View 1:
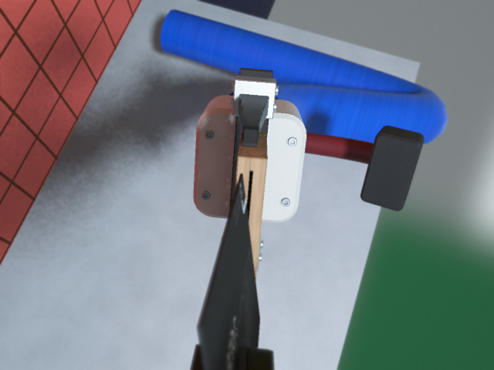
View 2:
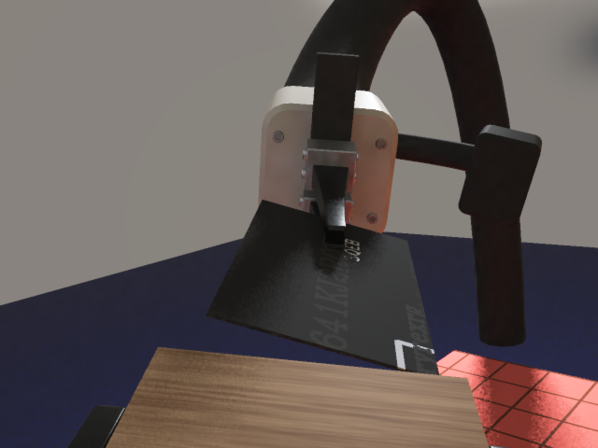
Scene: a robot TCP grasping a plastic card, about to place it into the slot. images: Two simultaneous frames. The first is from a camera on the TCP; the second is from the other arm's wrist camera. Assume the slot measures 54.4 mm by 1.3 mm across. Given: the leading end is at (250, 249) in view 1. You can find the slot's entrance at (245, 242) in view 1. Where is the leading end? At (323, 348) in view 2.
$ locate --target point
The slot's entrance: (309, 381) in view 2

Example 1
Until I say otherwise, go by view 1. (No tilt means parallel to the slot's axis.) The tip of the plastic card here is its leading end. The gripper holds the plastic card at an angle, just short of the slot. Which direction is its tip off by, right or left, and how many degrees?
Right, 2.1 degrees

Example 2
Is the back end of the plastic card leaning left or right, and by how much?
Left, 2.1°

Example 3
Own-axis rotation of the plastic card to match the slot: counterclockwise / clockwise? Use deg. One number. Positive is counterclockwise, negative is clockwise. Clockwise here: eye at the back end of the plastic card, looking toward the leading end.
-11.0

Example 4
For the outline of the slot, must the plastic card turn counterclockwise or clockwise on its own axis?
Clockwise

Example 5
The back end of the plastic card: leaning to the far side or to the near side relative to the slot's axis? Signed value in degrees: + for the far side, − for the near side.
-0.9

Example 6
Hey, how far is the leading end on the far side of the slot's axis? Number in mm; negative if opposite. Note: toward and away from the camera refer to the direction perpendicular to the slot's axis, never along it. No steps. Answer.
-2

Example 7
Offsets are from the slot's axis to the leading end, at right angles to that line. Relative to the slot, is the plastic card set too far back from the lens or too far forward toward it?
Too far forward toward the lens, 2 mm.

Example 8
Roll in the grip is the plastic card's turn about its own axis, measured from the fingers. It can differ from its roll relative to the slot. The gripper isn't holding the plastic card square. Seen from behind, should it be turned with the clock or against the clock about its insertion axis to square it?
It should be turned with the clock.
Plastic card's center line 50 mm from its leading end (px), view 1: (238, 337)
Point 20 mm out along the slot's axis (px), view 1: (243, 269)
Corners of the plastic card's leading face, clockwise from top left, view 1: (240, 177), (243, 177), (259, 315), (257, 315)
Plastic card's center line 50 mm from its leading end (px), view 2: (331, 260)
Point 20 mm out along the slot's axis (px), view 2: (314, 330)
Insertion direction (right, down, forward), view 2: [-0.07, 0.37, -0.93]
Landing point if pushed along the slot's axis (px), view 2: (321, 375)
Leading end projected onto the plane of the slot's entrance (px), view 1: (251, 237)
